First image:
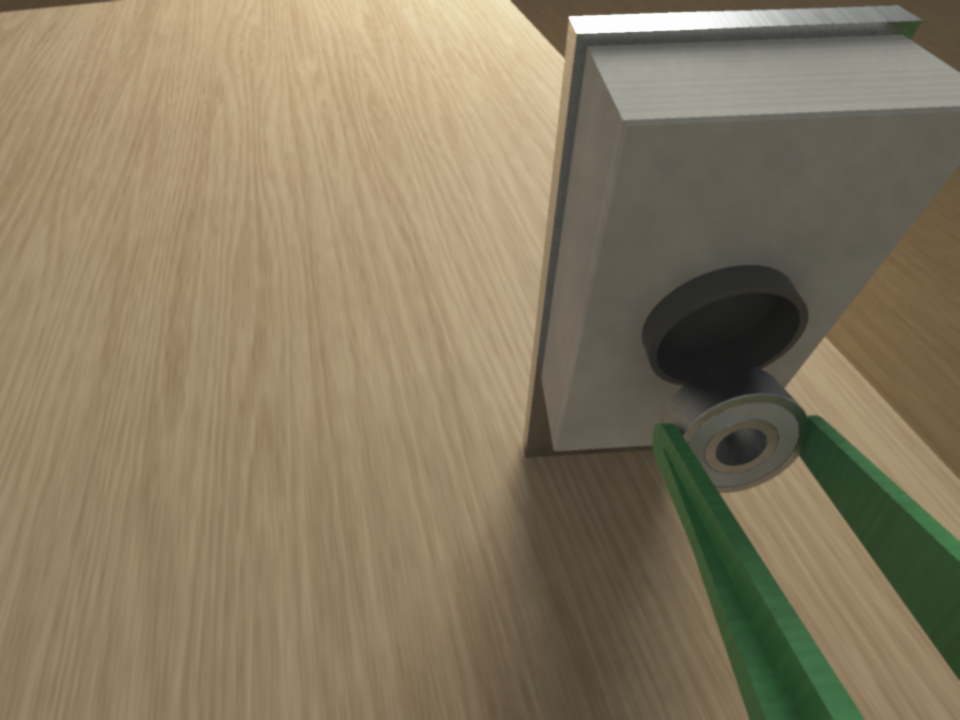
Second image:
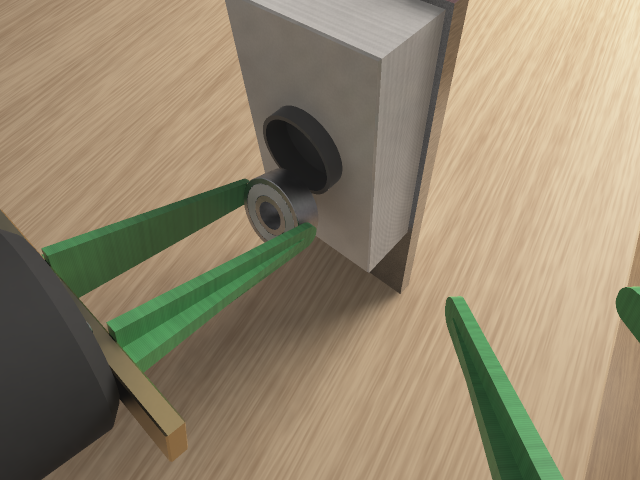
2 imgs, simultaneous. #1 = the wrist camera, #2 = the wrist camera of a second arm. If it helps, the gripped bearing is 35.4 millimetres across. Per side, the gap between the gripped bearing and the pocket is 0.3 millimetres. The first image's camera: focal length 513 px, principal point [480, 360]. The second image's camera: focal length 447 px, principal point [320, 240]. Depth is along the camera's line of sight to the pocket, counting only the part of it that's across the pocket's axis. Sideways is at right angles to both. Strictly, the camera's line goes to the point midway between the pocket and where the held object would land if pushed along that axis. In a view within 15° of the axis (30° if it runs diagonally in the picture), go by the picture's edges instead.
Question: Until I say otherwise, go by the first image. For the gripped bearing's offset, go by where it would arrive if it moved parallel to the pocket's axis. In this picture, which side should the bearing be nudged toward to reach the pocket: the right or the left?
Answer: It should be nudged toward the right.

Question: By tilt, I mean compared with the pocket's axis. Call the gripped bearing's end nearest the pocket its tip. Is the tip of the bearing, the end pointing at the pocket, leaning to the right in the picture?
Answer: No

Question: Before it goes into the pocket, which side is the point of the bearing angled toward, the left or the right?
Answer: It's angled toward the left.

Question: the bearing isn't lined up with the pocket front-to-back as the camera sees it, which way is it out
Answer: back, away from the camera

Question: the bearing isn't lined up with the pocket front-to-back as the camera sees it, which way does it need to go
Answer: forward, toward the camera

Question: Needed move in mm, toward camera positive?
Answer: 19.6 mm

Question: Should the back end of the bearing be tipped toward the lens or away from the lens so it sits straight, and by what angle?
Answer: Away from the lens, 15.7°

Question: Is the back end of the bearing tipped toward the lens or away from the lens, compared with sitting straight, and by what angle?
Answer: Toward the lens, 15.7°

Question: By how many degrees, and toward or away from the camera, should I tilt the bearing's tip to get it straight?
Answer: 15.7 degrees, toward the camera.
